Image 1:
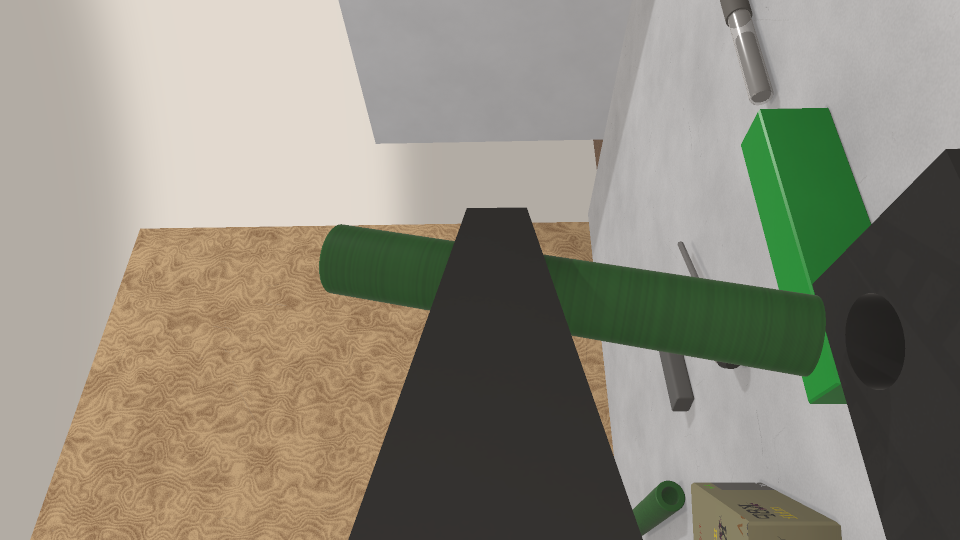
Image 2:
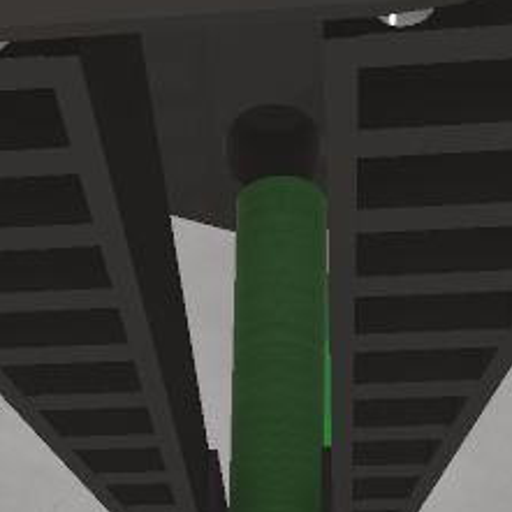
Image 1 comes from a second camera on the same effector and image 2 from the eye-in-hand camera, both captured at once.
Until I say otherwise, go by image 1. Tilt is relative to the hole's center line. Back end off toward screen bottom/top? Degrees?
Toward screen top, 10.7°

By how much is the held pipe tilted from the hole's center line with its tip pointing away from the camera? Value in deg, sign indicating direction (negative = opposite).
-9.2

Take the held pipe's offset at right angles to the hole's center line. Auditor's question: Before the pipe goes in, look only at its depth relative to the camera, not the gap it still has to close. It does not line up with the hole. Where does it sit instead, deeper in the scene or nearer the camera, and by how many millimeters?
Deeper in the scene, 3.5 mm

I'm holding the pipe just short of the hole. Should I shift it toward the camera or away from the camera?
I should shift it toward the camera.

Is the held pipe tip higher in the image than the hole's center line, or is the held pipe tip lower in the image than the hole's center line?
higher

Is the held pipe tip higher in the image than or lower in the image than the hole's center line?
higher

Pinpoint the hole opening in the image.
(872, 341)

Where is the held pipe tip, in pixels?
(809, 335)

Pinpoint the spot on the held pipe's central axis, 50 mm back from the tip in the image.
(575, 297)

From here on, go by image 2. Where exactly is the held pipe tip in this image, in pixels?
(281, 205)

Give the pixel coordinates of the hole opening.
(273, 150)

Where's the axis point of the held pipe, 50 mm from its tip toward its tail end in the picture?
(277, 450)

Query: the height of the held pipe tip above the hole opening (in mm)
11.0 mm

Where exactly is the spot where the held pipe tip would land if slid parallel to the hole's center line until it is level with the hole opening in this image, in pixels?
(282, 164)

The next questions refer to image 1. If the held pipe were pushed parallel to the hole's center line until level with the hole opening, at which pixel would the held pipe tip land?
(862, 335)

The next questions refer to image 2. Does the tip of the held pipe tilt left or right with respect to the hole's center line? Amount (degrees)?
left, 0.2°
